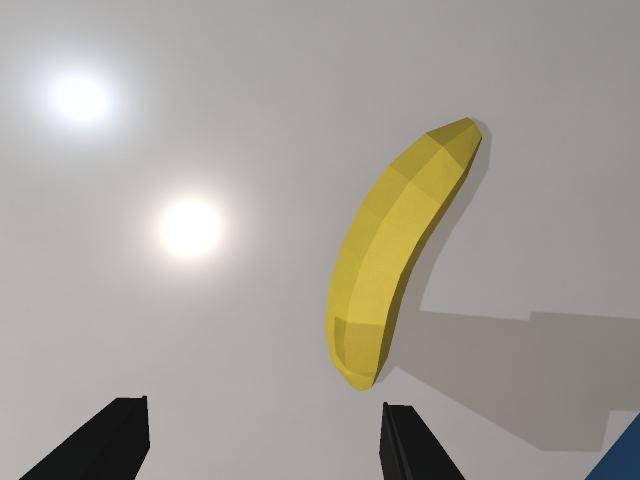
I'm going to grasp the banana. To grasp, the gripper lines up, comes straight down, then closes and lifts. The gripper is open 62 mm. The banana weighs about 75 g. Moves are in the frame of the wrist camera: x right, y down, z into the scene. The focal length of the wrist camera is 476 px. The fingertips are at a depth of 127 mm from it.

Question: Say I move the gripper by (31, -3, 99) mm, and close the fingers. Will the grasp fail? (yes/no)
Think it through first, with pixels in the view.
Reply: Open fingertips: (289, 336) and (419, 340)
Their height above the table: 11 mm
Way in: clear.
The fingers overlap it by 17 mm from their tips.
Width at the pads: 32 mm
Once gripped, the pads press on it about 5° from head-on.
Weight: about 75 g
Center of mass: (386, 260), 38 mm horizontally from the middle of where it's gripped
The pads can hold that.
Answer: no
